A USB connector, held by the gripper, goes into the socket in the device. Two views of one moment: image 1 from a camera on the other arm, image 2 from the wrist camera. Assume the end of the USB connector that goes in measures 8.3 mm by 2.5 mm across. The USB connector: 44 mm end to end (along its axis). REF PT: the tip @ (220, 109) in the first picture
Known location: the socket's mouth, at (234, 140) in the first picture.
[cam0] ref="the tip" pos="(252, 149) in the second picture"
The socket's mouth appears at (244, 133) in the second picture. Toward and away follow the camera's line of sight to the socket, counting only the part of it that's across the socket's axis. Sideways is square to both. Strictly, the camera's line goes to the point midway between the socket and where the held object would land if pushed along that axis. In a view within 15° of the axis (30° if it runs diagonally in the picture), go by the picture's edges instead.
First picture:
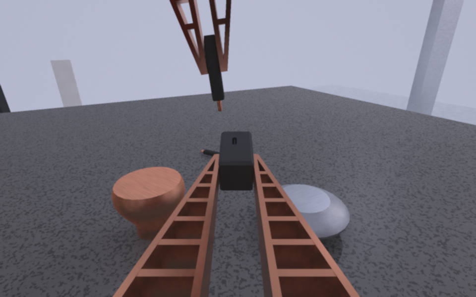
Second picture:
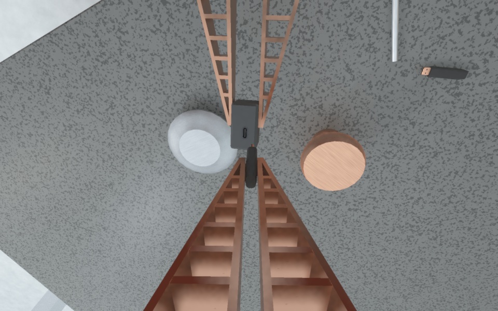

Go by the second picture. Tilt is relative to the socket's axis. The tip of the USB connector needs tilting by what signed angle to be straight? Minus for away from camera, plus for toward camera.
-5°
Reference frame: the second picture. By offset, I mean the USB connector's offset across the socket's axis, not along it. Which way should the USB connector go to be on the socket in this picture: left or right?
left
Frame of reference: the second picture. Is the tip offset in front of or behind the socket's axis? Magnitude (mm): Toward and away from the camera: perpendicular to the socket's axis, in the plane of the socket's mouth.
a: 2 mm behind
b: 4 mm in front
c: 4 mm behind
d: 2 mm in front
a
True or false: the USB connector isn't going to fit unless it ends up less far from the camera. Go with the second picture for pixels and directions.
True
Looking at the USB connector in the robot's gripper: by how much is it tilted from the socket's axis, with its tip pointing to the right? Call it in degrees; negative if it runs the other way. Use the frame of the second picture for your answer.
-10
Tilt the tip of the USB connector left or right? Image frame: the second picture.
Right
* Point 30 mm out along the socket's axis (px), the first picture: (234, 99)
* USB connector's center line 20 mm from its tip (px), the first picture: (215, 77)
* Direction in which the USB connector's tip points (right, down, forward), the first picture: [0.12, 0.89, 0.43]
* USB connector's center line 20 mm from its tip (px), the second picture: (251, 162)
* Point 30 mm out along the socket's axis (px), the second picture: (237, 143)
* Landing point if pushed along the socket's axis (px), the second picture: (255, 141)
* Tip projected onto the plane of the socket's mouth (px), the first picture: (221, 135)
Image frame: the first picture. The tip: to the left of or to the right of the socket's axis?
Left
